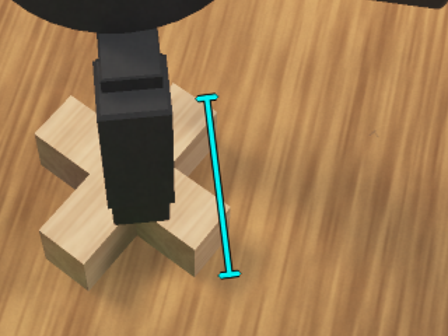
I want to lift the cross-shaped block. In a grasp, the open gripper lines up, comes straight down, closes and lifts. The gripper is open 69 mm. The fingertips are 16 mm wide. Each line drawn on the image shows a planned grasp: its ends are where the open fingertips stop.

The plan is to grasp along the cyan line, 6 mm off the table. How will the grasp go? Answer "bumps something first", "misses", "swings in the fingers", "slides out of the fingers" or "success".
slides out of the fingers
